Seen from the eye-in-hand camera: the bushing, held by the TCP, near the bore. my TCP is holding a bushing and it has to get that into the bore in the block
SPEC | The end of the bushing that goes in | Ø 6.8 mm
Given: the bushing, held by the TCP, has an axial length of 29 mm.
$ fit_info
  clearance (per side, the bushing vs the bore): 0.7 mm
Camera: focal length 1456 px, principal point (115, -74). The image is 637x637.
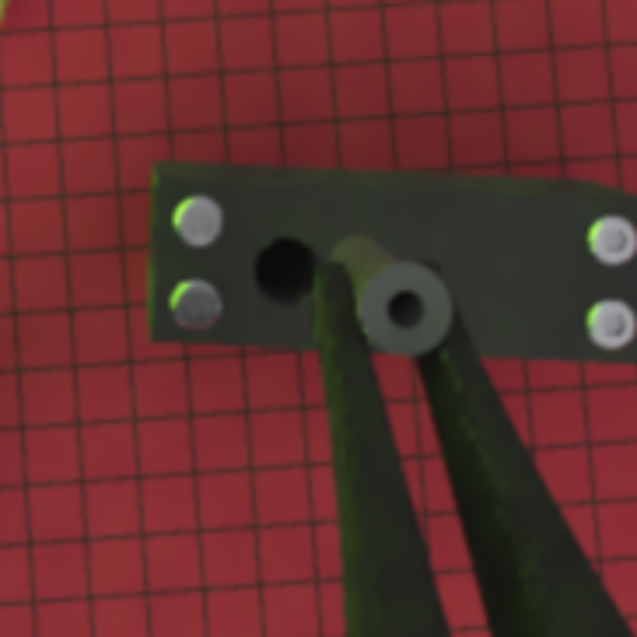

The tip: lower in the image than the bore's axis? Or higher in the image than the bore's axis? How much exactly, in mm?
higher, 2 mm
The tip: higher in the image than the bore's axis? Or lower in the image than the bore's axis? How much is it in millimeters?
higher, 2 mm
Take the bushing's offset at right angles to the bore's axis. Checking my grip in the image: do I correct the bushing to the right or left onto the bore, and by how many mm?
Left, 7 mm
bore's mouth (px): (287, 271)
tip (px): (358, 264)
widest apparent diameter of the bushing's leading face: 58 px
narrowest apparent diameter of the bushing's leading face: 56 px
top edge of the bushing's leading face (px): (358, 235)
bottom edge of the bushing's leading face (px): (358, 293)
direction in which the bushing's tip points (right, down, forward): [0.00, 0.07, 1.00]
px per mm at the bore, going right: 7.9
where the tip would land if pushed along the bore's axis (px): (346, 253)
